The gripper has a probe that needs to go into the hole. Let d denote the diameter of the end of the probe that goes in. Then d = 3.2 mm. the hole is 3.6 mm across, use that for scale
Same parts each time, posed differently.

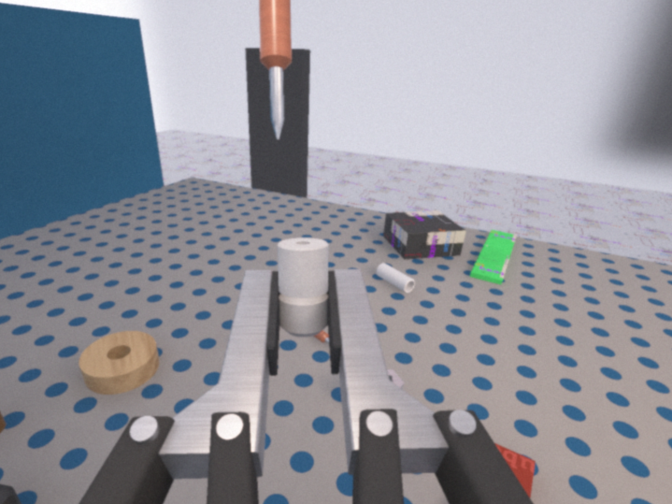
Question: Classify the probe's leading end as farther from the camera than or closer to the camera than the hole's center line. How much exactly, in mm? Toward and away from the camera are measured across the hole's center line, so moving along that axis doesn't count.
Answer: 4.7 mm farther
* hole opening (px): [302, 242]

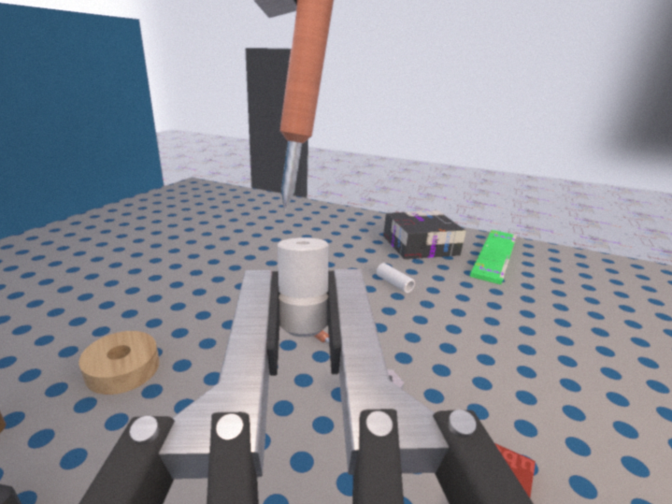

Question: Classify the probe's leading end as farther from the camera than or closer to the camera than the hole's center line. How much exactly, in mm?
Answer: 0.2 mm closer
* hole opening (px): [302, 242]

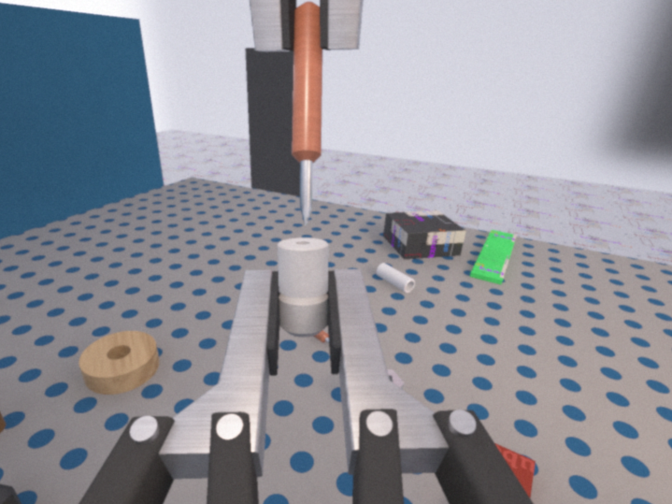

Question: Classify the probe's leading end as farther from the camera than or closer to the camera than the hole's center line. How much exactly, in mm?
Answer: 2.4 mm farther
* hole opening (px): [302, 242]

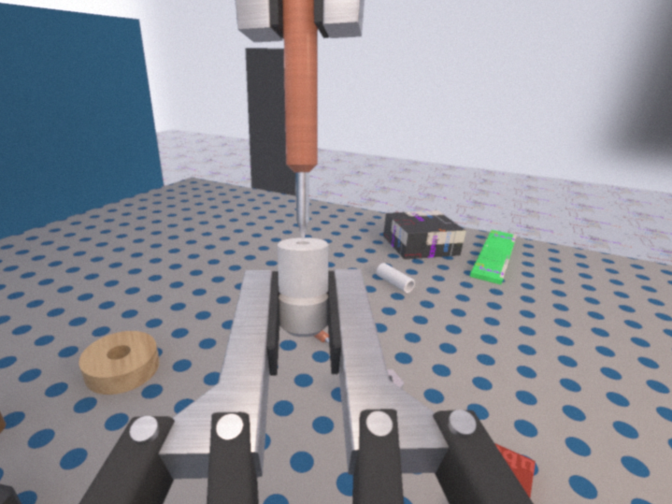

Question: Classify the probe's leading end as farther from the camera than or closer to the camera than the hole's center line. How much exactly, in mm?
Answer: 0.0 mm
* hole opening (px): [302, 242]

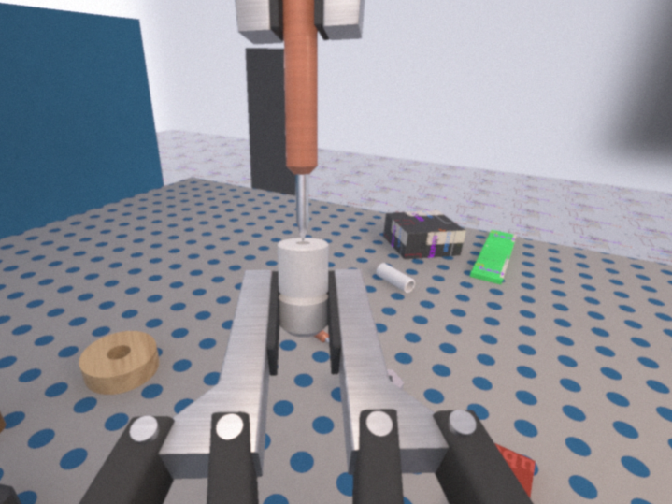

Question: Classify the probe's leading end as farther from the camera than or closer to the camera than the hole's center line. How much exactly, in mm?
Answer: 0.0 mm
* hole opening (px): [302, 242]

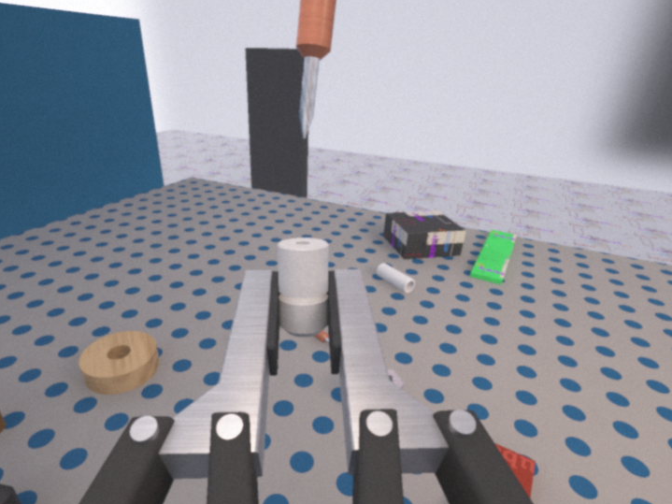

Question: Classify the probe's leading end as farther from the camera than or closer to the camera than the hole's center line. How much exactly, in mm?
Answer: 4.4 mm closer
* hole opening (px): [302, 242]

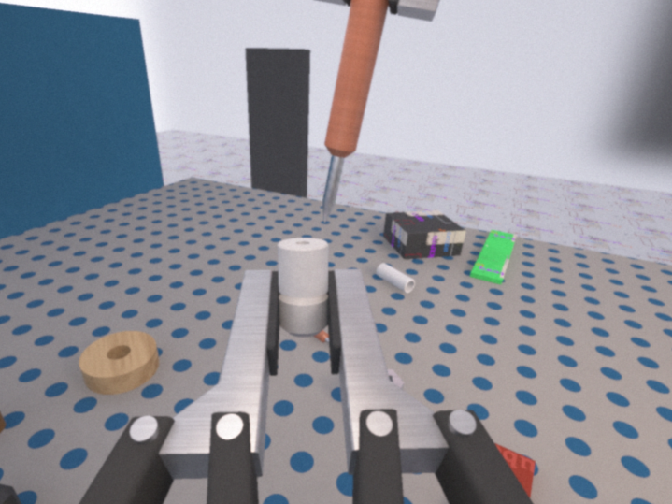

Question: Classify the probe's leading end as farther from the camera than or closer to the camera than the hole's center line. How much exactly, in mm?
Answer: 0.2 mm farther
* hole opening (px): [302, 242]

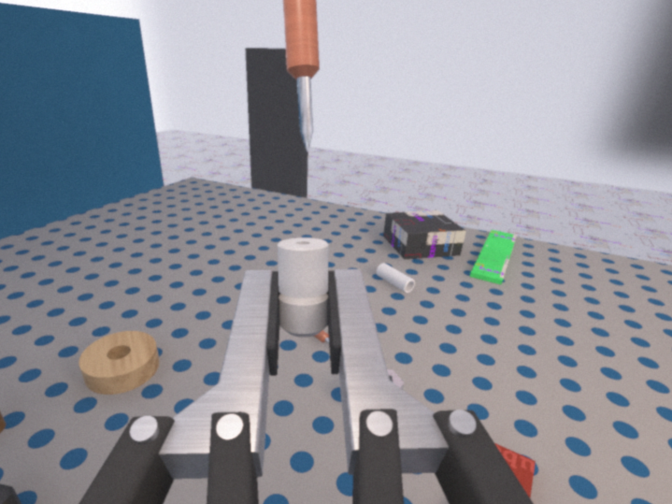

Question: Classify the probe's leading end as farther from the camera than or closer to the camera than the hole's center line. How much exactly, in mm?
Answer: 0.1 mm farther
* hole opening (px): [302, 242]
